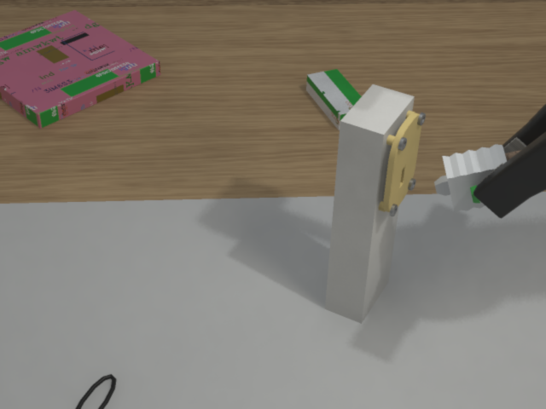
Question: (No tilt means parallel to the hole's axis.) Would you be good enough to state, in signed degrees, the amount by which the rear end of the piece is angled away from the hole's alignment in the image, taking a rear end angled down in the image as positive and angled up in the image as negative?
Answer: -30.6°
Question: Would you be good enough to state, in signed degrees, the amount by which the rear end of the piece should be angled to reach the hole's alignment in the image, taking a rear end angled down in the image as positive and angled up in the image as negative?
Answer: +30.6°
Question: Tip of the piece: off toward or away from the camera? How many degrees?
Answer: Toward, 11.1°
